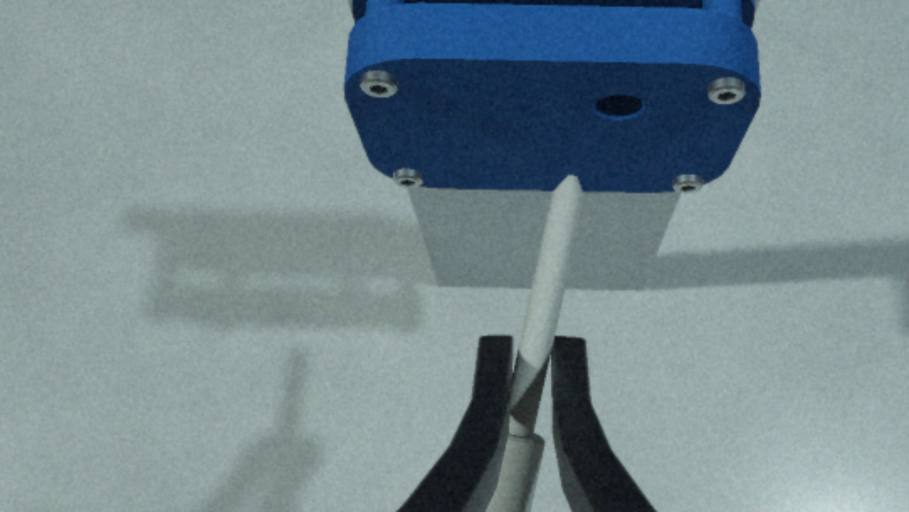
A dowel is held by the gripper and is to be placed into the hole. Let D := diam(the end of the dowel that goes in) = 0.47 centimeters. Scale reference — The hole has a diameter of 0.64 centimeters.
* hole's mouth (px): x=619, y=107
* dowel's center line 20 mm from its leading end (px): x=543, y=312
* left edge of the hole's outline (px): x=595, y=108
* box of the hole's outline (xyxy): [595, 96, 643, 118]
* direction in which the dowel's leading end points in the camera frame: [0.21, -0.98, 0.02]
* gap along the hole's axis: 5.7 mm
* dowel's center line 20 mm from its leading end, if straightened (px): x=572, y=310
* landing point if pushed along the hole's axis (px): x=573, y=140
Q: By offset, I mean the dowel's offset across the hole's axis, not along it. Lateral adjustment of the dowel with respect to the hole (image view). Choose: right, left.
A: Right
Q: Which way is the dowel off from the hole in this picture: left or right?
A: left
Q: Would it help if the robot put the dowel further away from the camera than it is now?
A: No
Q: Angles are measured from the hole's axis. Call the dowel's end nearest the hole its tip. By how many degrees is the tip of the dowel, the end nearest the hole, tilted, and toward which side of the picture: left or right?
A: 12° to the right
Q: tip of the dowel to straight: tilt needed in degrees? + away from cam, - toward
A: +17°
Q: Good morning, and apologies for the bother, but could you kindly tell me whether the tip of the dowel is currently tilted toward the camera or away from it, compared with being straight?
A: Toward
